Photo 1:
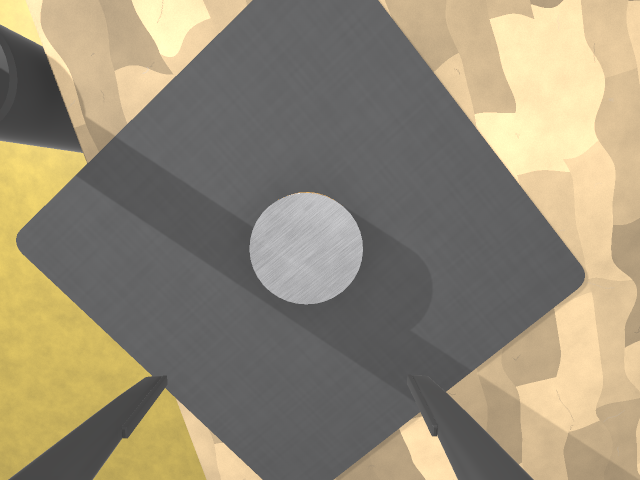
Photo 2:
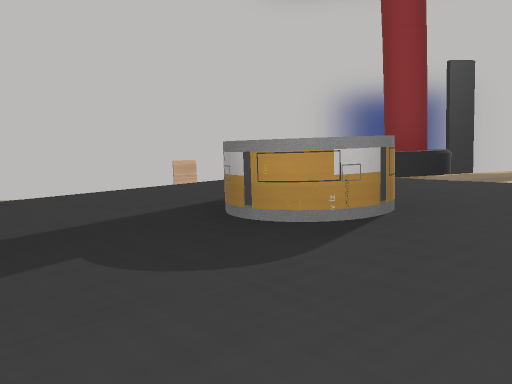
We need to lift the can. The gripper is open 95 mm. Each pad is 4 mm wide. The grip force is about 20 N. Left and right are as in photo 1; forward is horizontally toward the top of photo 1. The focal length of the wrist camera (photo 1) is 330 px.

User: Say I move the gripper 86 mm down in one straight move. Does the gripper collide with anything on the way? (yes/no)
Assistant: no

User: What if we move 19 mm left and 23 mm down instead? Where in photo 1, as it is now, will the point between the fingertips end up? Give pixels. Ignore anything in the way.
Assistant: (250, 351)

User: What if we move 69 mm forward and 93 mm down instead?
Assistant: (297, 198)

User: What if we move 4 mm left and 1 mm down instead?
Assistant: (278, 377)

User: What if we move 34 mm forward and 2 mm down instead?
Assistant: (287, 295)

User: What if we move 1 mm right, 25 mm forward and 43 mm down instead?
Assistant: (295, 285)

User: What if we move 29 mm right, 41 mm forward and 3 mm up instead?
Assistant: (364, 281)

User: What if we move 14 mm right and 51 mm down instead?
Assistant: (320, 325)
